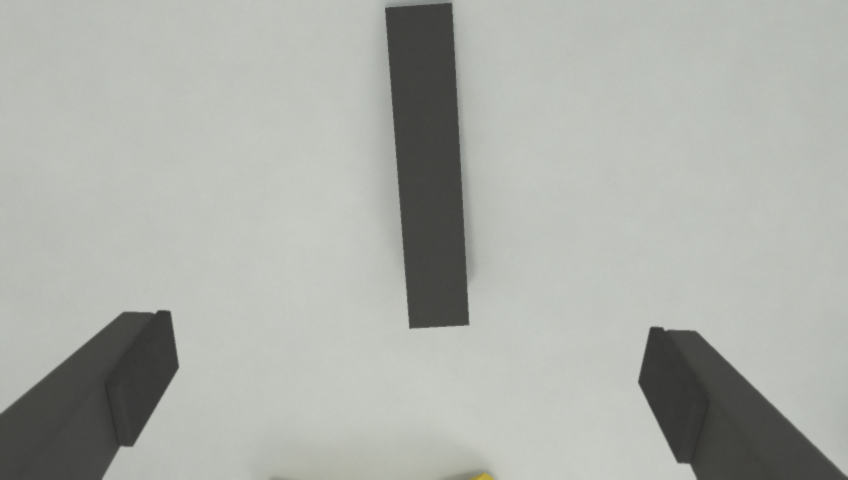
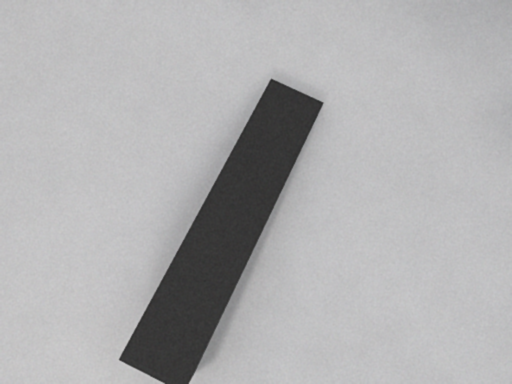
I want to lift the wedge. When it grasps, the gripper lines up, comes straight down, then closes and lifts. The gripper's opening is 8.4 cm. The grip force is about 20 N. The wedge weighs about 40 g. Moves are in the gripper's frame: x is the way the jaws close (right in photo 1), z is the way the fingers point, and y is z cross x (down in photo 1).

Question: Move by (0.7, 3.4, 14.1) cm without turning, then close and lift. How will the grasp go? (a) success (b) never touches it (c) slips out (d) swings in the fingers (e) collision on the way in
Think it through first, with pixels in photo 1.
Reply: Open fingertips: (328, 214) and (535, 221)
Their height above the table: 0.5 cm
Way in: clear.
The fingers overlap it by 1.6 cm from their tips.
Width at the pads: 2.4 cm
Once gripped, the pads press on it about 5° from head-on.
Weight: about 40 g
Center of mass: (432, 208), 0.6 cm horizontally from the middle of where it's gripped
The pads can hold that.
Answer: a

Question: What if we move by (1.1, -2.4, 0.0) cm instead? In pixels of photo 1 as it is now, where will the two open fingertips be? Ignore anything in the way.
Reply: (227, 217) and (737, 236)

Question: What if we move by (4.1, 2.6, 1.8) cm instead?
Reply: (406, 398) and (780, 409)

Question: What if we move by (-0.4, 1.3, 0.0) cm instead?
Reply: (161, 397) and (607, 411)

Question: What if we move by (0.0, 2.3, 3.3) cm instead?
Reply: (236, 342) and (583, 353)

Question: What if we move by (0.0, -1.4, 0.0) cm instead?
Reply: (165, 267) and (658, 284)

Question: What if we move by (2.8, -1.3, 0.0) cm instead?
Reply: (332, 281) and (818, 298)

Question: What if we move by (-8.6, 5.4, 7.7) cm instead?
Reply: (14, 336) and (274, 345)
